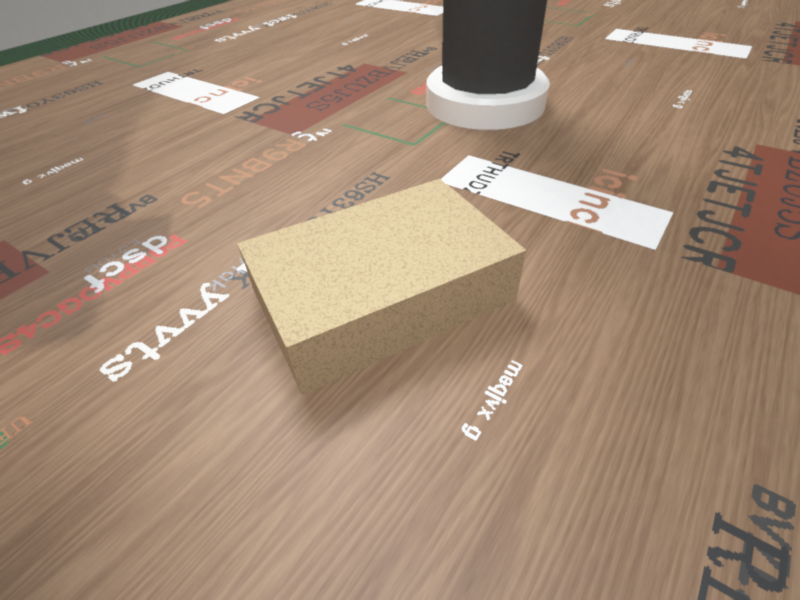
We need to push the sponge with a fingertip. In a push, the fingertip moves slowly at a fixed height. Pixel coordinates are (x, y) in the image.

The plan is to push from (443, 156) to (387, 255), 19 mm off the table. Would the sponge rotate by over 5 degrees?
Yes
